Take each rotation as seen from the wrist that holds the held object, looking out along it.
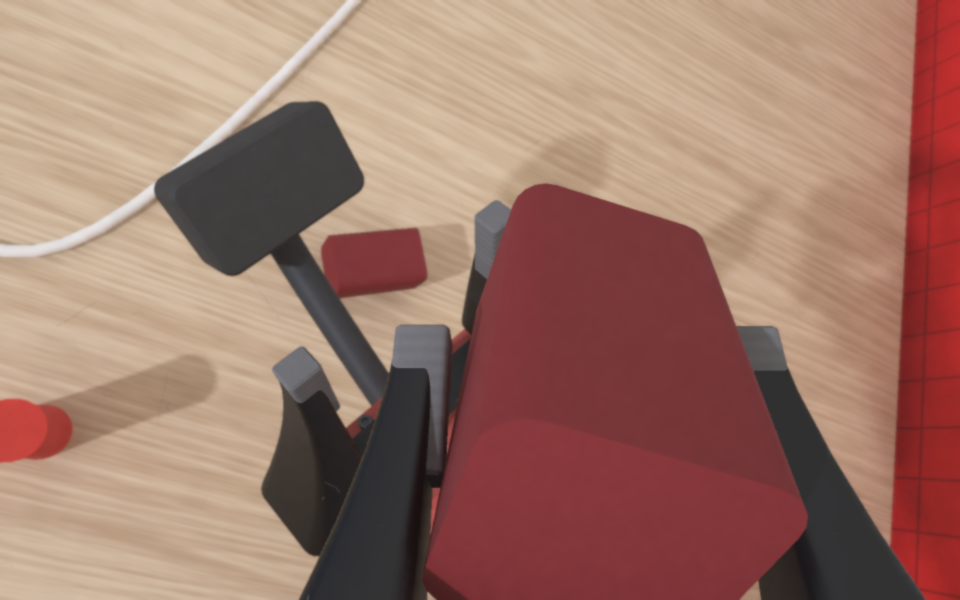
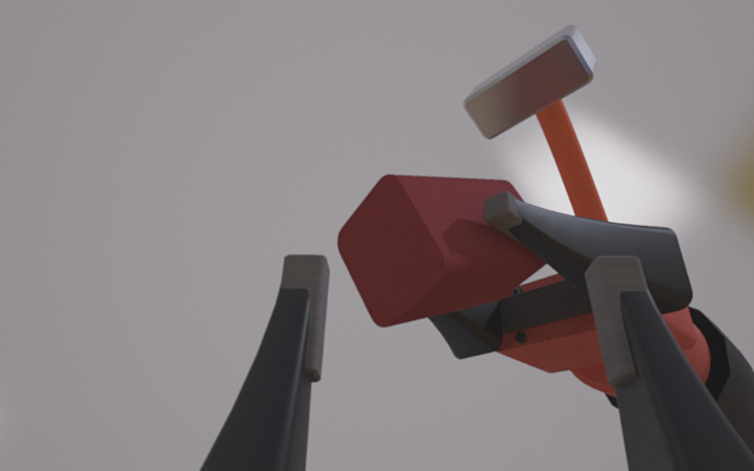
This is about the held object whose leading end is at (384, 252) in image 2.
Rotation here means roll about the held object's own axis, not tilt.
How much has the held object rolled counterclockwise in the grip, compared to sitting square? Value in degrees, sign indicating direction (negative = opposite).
-17
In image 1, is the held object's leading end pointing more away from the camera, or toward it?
away
